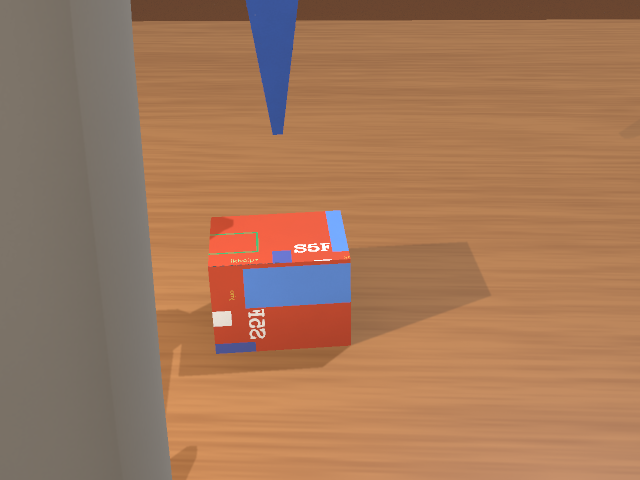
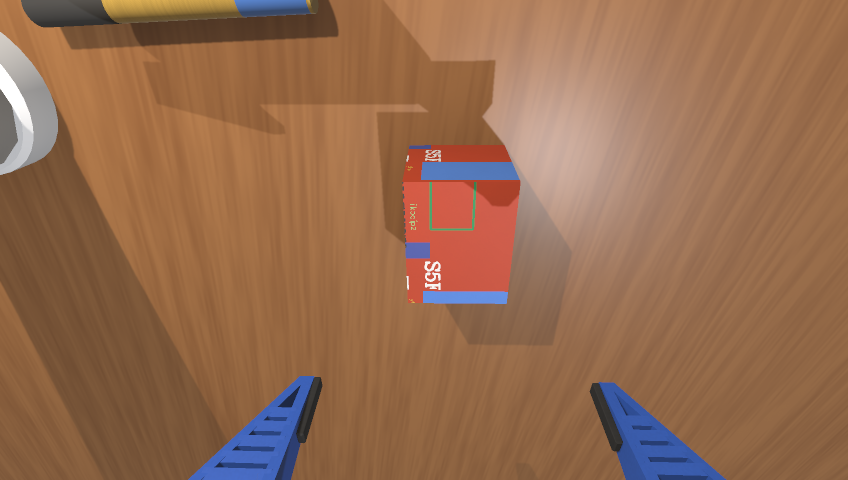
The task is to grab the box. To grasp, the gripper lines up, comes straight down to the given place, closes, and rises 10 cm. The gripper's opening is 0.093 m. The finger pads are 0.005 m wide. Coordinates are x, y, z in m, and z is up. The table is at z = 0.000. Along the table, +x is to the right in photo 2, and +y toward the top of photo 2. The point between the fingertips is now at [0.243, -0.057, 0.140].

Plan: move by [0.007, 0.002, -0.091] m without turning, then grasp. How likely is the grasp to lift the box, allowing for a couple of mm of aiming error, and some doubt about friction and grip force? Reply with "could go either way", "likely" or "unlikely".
likely

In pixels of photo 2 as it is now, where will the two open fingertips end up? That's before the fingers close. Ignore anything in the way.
[376, 240] and [550, 242]
